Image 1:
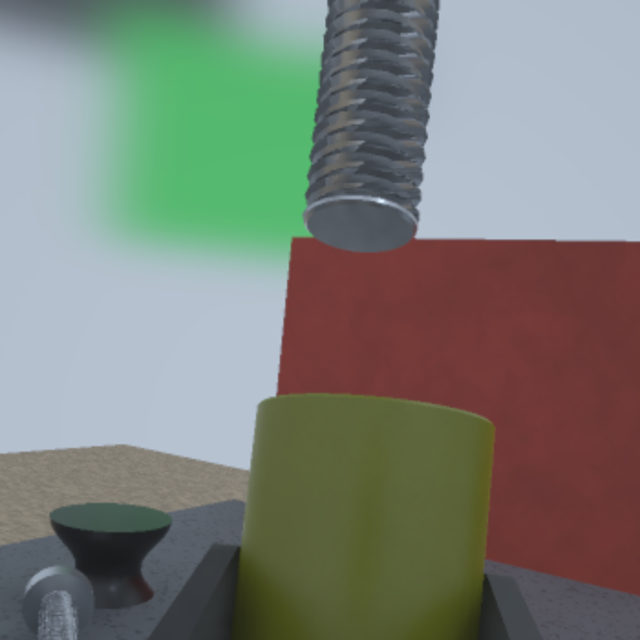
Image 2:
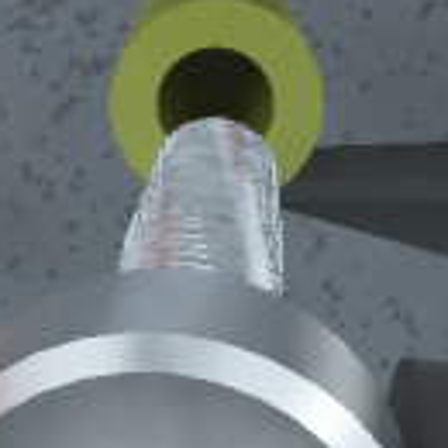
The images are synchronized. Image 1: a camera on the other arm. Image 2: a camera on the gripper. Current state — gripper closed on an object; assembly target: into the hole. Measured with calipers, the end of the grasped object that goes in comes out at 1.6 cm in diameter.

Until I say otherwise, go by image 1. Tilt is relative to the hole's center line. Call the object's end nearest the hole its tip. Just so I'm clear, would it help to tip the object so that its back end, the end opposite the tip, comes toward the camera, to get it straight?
Yes
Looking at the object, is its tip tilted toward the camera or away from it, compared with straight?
toward
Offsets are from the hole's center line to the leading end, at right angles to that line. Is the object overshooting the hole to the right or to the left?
left
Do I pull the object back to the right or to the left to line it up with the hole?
right
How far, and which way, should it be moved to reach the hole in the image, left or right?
4.4 mm right
